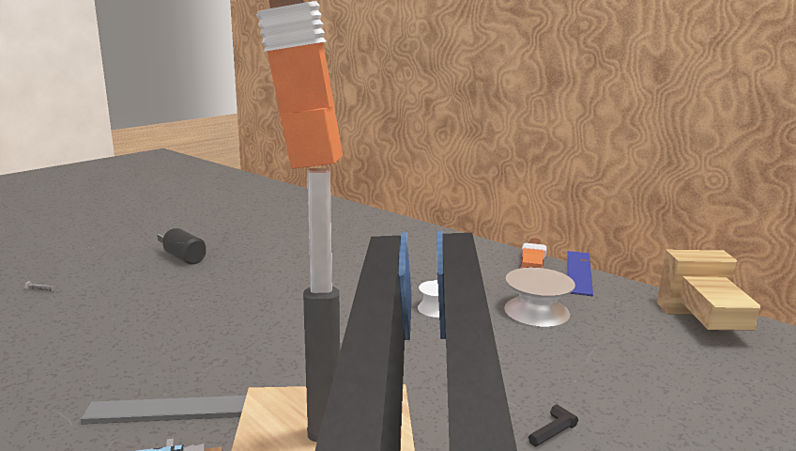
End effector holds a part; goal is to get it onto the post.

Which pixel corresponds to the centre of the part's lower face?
(317, 162)
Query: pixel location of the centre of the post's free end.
(318, 169)
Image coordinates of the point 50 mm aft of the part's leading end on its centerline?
(291, 26)
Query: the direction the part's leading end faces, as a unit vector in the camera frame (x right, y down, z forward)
[0.15, 0.94, 0.29]
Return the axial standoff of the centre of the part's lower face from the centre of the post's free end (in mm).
2.3 mm
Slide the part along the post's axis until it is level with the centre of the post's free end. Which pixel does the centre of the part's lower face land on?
(317, 168)
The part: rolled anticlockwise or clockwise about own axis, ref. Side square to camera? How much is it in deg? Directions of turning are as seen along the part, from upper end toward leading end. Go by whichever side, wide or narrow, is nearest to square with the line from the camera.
clockwise, 18°
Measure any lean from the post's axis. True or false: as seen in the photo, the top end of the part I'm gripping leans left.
True
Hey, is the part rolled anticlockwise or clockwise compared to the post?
clockwise
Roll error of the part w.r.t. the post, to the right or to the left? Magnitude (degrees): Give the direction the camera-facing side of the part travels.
left, 13°
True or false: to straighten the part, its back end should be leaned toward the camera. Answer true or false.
true
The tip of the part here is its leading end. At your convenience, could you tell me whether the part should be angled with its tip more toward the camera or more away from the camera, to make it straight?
Away
